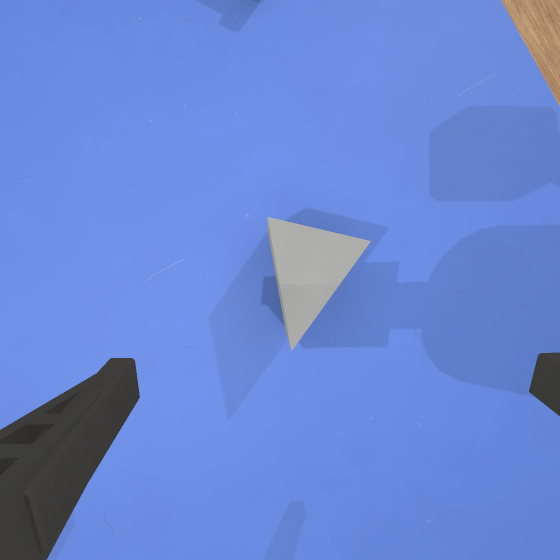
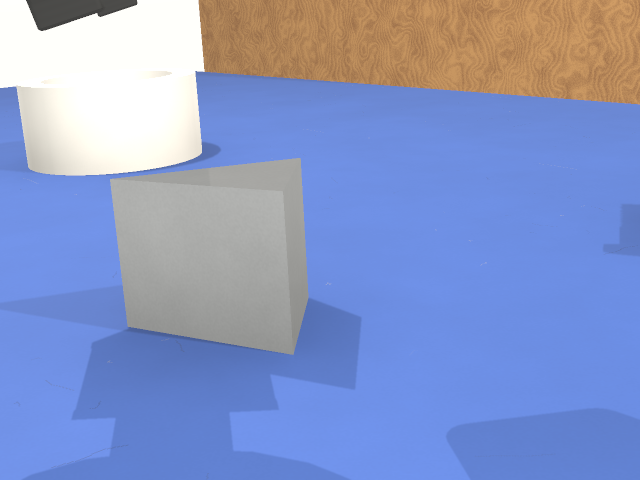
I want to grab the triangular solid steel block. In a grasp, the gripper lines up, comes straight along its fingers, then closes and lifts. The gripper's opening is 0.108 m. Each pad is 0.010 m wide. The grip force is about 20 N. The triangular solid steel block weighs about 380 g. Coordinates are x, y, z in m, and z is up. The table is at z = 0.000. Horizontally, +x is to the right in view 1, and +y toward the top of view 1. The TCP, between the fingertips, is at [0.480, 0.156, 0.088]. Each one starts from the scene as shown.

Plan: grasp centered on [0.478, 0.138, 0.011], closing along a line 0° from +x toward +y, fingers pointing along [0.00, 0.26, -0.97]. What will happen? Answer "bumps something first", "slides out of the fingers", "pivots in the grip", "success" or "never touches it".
never touches it

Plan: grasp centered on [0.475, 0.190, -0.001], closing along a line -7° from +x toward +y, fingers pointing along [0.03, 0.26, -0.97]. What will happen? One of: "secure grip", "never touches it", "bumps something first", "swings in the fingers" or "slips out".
bumps something first

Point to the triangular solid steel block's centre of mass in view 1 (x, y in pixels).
[304, 270]

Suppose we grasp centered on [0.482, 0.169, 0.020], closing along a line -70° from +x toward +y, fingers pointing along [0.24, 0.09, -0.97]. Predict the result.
It's held firmly, and lifts cleanly.

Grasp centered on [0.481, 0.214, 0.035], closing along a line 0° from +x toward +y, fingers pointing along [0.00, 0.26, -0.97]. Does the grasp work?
No

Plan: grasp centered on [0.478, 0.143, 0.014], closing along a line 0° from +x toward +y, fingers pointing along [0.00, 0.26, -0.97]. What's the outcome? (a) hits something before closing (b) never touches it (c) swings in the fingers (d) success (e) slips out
b
